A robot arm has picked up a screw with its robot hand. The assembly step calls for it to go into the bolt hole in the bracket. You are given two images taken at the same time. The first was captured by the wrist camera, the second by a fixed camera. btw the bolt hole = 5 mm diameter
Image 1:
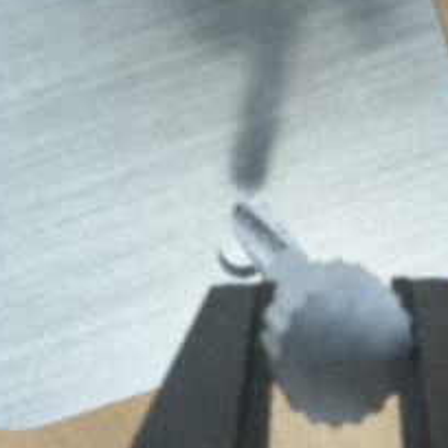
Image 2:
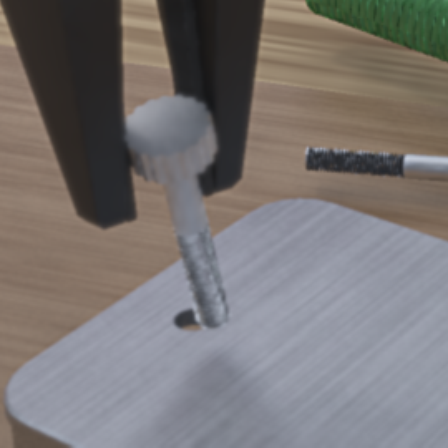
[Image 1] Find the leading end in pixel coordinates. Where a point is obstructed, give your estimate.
[248, 216]

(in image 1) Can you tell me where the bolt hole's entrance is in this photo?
[243, 255]

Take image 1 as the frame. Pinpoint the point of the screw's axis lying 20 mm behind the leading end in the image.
[302, 291]

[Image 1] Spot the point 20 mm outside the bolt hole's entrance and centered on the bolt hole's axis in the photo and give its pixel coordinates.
[233, 384]

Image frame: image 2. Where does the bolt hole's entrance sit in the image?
[193, 319]

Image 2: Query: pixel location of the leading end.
[213, 317]

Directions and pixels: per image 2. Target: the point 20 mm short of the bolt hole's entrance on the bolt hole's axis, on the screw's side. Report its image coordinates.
[183, 173]

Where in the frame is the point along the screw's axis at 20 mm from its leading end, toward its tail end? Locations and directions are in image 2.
[184, 198]

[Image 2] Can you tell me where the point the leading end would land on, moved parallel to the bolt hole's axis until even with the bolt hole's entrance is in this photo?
[215, 342]

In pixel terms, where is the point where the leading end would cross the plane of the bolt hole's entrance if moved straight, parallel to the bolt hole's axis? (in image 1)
[249, 200]

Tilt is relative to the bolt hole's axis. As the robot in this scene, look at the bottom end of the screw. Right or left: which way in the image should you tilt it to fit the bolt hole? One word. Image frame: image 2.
left

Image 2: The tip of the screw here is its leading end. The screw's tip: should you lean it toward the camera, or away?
toward

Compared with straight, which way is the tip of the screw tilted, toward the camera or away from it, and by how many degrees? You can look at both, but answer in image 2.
Away from the camera, 15°

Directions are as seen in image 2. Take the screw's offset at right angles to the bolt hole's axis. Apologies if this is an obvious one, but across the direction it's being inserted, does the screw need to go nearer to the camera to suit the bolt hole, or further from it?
further

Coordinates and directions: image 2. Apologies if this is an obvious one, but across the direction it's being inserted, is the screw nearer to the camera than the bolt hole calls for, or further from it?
nearer

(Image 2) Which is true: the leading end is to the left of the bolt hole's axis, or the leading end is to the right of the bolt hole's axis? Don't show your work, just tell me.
right

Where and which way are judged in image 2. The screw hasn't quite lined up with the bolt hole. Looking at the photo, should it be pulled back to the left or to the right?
It should be pulled back to the left.
